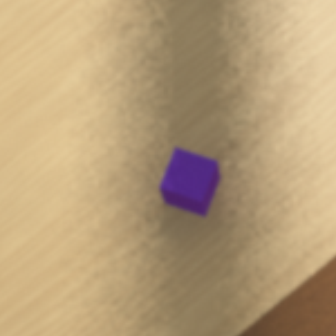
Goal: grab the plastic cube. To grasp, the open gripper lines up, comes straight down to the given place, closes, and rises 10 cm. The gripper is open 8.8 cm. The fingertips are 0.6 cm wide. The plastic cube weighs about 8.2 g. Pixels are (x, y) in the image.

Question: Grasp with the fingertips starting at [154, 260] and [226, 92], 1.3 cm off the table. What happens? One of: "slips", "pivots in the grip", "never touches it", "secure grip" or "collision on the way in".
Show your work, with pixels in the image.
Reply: Way in: clear.
The fingers overlap it by 0.8 cm from their tips.
Width at the pads: 2.0 cm
Once gripped, the pads press on it head-on.
Weight: about 8.2 g
Center of mass: [190, 182], 0.1 cm horizontally from the middle of where it's gripped
The pads can hold that.
Answer: secure grip
